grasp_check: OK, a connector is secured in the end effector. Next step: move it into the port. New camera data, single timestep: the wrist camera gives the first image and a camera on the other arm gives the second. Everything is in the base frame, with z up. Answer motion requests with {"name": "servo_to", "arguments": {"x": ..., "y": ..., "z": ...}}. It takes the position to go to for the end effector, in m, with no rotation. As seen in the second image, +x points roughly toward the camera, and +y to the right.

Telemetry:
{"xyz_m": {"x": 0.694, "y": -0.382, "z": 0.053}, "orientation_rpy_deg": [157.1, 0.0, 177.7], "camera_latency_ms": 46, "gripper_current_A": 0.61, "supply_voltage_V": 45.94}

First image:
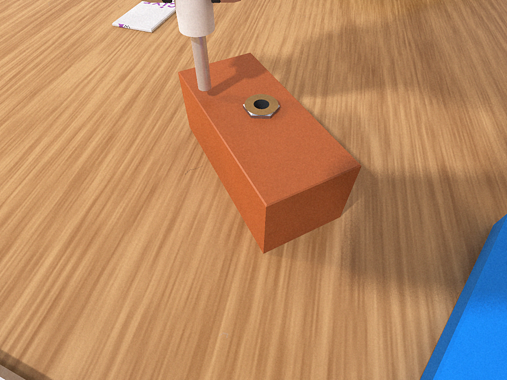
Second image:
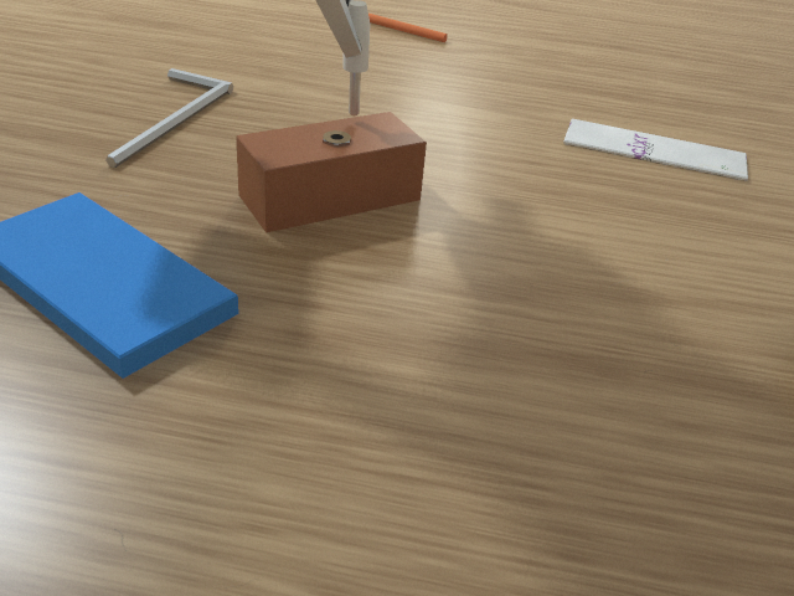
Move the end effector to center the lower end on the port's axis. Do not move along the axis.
{"name": "servo_to", "arguments": {"x": 0.711, "y": -0.388, "z": 0.053}}
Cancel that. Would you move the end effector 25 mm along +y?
{"name": "servo_to", "arguments": {"x": 0.694, "y": -0.357, "z": 0.053}}
